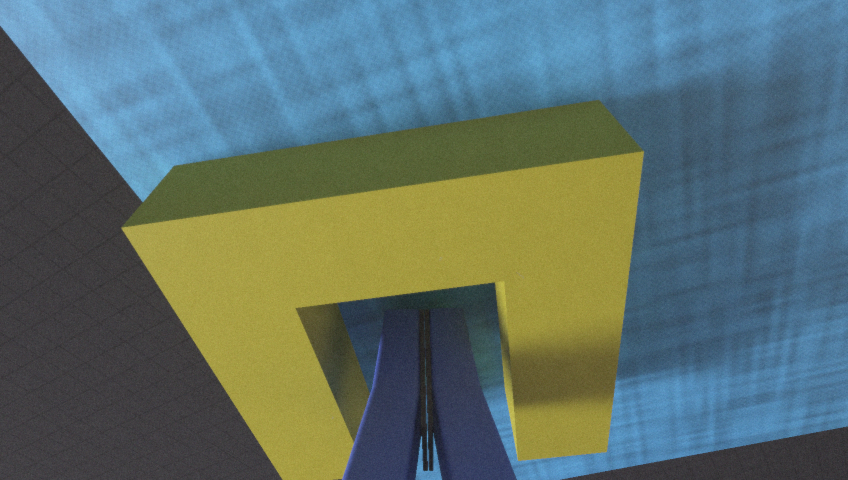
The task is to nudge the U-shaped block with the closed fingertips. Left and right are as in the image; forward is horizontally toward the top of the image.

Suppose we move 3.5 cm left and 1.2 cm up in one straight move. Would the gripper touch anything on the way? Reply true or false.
true

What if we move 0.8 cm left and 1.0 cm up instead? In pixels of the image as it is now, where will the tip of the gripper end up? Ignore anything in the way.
(393, 361)

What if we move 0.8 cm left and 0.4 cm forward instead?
(396, 323)
